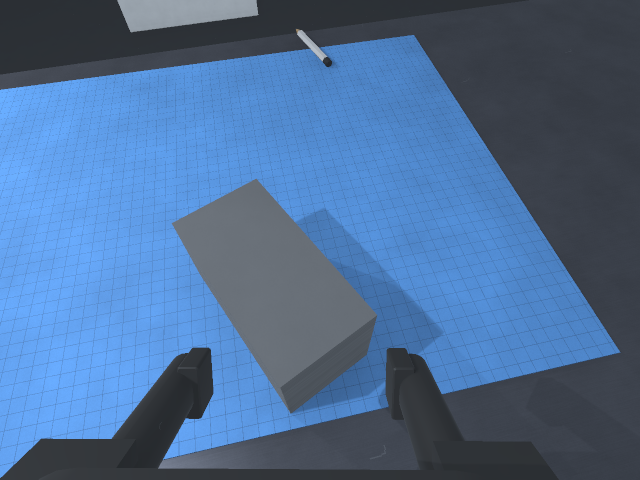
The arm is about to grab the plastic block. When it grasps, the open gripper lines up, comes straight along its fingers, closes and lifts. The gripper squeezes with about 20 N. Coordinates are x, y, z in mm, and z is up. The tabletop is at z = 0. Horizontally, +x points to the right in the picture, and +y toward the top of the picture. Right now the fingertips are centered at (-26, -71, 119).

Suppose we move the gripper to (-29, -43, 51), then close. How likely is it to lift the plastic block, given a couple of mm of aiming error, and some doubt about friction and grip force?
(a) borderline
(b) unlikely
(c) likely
b
